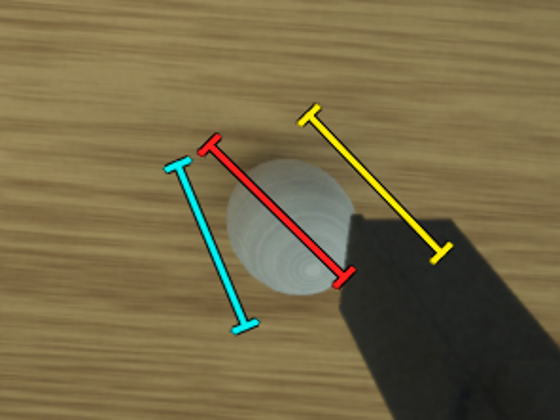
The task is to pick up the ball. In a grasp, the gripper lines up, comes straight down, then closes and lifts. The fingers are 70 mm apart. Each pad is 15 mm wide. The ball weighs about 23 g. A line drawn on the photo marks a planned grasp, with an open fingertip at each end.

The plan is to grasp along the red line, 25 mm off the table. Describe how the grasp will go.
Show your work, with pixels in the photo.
Open fingertips: [209, 145] and [344, 277]
Way in: clear.
The fingers overlap it by 17 mm from their tips.
Width at the pads: 40 mm
Once gripped, the pads press on it about 10° from head-on.
Weight: about 23 g
Center of mass: [290, 224], 1 mm horizontally from the middle of where it's gripped
The pads can hold that.
Answer: It's held firmly, and lifts cleanly.
